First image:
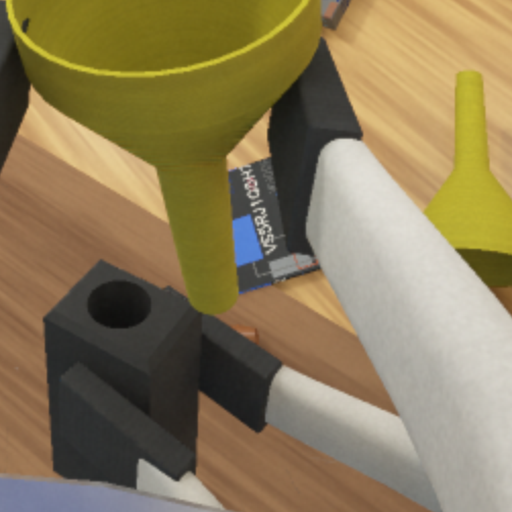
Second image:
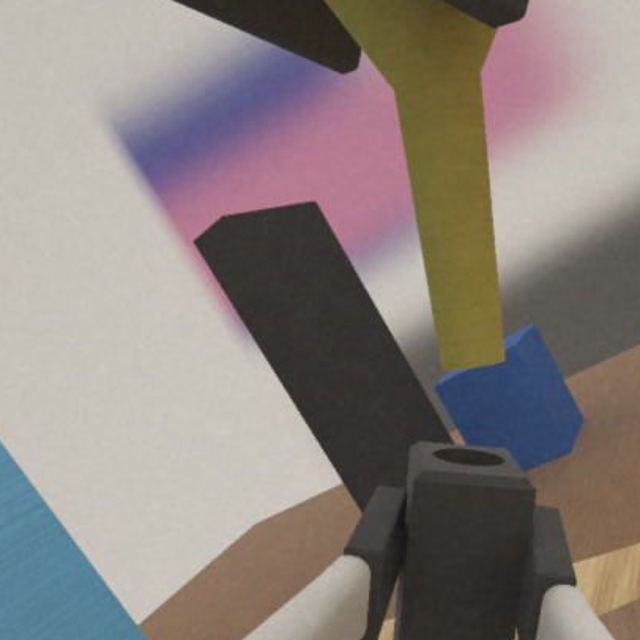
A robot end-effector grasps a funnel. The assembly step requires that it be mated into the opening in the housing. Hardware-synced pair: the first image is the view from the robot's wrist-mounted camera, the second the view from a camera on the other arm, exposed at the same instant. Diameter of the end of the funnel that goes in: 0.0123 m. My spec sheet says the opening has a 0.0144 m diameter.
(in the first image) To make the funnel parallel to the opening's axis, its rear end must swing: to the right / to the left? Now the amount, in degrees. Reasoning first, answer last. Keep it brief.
Tip at (212, 292)
50 mm back along its center line: (181, 104)
If it were straight, that would be at (223, 67)
The difference has a component of 44.0 px to the left
At about 6.16 px/mm, that's 44.0 / 6.16 = 7.1 mm
Its rear end leans asin(7.1 / 50) = 8° that way, so its tip points to the right
Answer: Right, 8°

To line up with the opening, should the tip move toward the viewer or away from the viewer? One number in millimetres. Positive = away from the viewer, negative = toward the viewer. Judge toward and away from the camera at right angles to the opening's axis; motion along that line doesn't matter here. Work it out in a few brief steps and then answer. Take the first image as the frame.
The first image: tip at (212, 292), opening at (119, 303)
The second image: tip at (473, 364), opening at (468, 456)
Let g be the gap along the axis, d the offset away from the first image's camera, and s the offset to the right in the first image
s ≈ 19.2 mm
In the first image it looks 2.0 mm out along the axis: 0.71 g + 0.7 d - 0.05 s = 2.0
In the second image it looks 14.2 mm out along the axis: 0.98 g + 0.14 d - 0.17 s = 14.2
Solving: g = 20.1 mm, d = -16.2 mm
Answer: 16.2

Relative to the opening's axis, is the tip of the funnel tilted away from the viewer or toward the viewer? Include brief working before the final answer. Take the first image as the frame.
If it were straight, the funnel would be seen about 46° from end-on
It's seen about 35° from end-on
Its rear end leans 46 - 35 = 11° toward the viewer, so its tip points away from the viewer
Answer: Away
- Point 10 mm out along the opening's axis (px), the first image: (118, 269)
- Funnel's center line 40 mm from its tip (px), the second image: (436, 77)
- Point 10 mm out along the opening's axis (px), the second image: (474, 407)
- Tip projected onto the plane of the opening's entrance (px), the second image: (459, 489)
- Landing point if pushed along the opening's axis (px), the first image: (209, 367)
